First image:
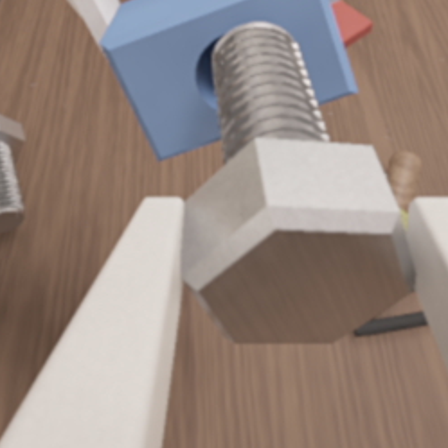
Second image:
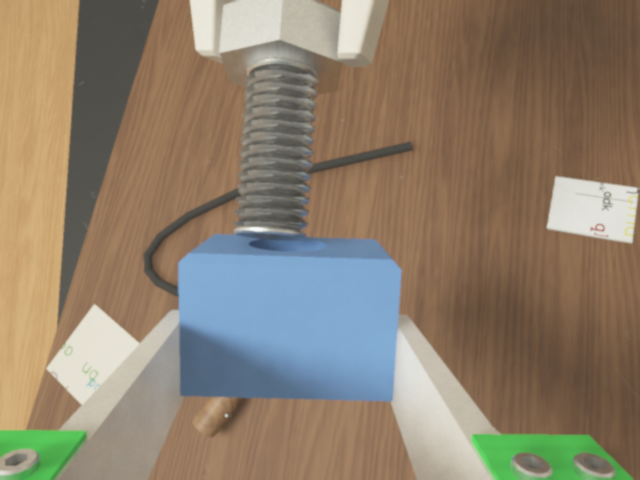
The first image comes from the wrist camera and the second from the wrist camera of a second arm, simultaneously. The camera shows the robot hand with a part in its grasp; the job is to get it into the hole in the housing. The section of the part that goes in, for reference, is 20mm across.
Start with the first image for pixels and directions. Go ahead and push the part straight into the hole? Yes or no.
No. Swing the part's back end 14.7 degrees toward the camera, pivoting on its tip. Move the part 4 mm left and 4 mm away from the camera. Then slide it straight in.
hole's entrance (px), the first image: (240,74)
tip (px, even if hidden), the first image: (254,57)
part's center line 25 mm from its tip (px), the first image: (271,132)
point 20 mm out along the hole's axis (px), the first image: (246,112)
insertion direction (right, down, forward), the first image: [-0.05, -0.38, 0.93]
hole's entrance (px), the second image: (288,244)
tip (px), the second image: (270,236)
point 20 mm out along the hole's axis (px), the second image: (290,169)
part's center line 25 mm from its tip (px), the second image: (277,143)
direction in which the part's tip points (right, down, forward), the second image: [-0.07, 0.99, -0.09]
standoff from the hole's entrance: 2 mm
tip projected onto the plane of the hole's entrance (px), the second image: (270,246)
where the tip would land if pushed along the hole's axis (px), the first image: (253,54)
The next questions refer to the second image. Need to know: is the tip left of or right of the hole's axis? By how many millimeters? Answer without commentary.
5 mm left
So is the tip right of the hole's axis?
no
